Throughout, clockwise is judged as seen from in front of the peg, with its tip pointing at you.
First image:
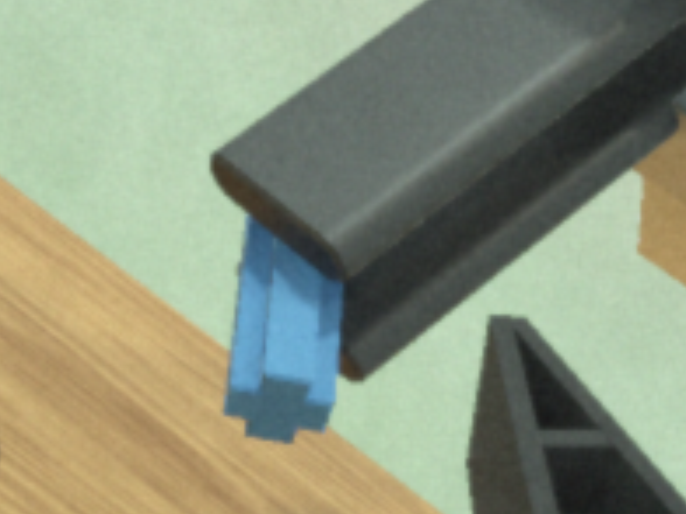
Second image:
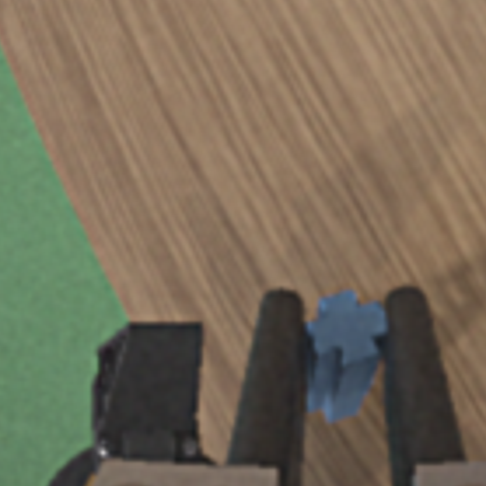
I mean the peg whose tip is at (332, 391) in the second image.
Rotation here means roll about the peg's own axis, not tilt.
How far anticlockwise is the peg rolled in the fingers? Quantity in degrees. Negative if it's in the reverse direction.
-19.0

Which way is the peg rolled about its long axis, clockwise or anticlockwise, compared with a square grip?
Clockwise
